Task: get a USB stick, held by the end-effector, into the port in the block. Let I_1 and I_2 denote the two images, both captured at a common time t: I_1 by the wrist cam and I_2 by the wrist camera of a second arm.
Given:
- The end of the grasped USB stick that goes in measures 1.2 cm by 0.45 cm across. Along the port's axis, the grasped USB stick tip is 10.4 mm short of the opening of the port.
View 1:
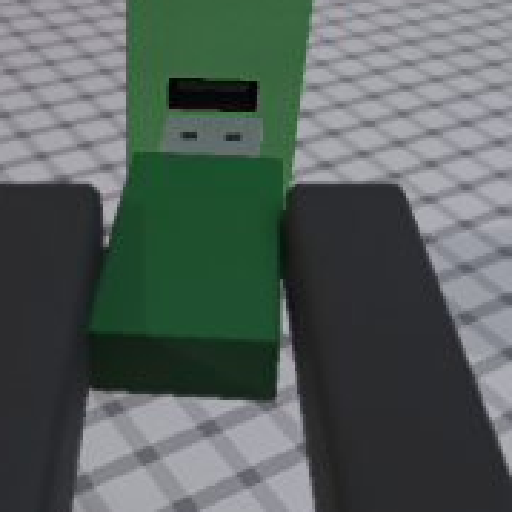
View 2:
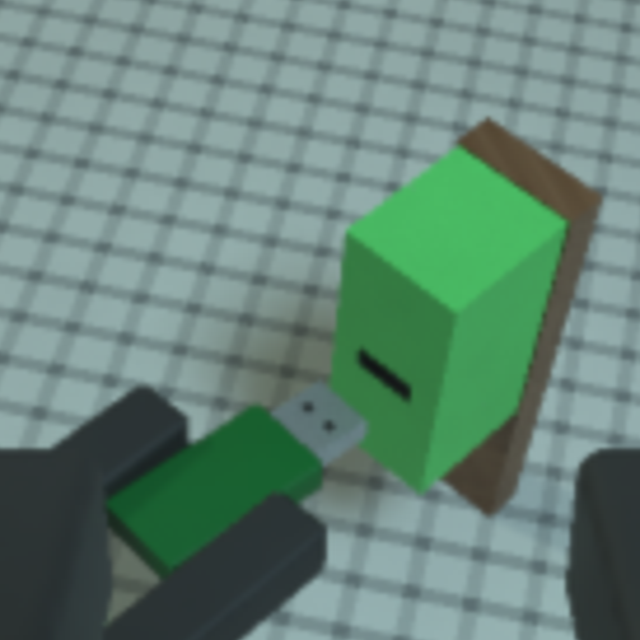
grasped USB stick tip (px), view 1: (214, 131)
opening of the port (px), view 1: (212, 95)
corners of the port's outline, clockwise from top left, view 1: (168, 76), (259, 80), (256, 112), (167, 109)
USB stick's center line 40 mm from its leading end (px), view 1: (185, 337)
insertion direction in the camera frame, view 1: [0.00, -0.60, 0.80]
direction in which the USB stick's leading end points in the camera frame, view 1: [0.09, -0.60, 0.80]
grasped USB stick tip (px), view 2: (343, 408)
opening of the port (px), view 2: (384, 375)
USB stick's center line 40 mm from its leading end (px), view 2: (158, 533)
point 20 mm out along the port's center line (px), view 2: (304, 440)
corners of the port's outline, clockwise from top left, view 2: (359, 346), (412, 386), (409, 404), (357, 363)
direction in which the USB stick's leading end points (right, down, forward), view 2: [0.74, -0.55, 0.38]
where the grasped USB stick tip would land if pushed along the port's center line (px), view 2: (384, 374)
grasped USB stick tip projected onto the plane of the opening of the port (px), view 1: (212, 94)
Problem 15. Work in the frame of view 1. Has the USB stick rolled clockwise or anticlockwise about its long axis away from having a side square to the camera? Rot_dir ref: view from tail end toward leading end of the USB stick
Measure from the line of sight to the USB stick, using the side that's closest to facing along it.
anticlockwise
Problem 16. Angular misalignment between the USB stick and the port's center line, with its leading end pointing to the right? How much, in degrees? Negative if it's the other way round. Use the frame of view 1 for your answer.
5
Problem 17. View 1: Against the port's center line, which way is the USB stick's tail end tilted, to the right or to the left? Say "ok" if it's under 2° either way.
left
